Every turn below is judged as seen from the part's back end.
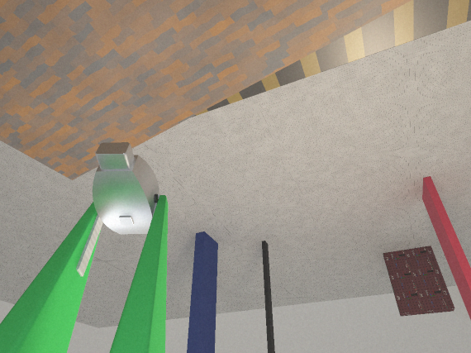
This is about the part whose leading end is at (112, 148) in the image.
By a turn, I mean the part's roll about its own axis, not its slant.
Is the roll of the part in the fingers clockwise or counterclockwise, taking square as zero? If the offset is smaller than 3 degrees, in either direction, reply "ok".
ok
